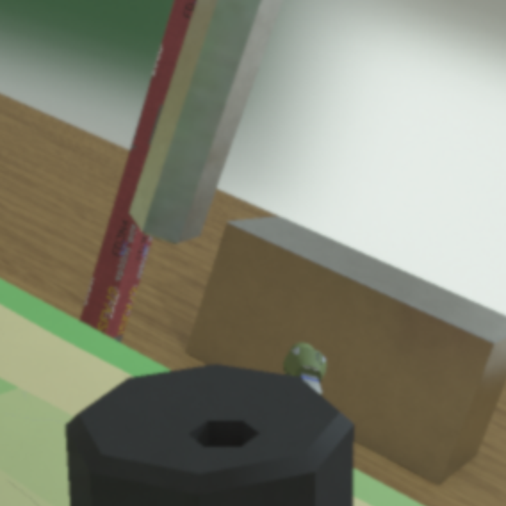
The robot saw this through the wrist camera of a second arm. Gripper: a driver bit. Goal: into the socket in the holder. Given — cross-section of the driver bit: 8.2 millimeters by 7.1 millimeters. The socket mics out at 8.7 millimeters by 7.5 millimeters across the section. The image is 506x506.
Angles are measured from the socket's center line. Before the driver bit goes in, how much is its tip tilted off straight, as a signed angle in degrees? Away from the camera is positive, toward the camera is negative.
+11.4°
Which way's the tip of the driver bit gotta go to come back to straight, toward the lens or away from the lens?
Toward
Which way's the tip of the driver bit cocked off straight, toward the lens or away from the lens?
Away
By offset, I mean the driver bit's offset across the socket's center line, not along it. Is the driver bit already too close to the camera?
Yes
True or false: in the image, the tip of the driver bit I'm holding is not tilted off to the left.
False
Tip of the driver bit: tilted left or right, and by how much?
Left by 18.8°
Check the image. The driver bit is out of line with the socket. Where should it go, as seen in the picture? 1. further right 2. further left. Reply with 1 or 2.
1
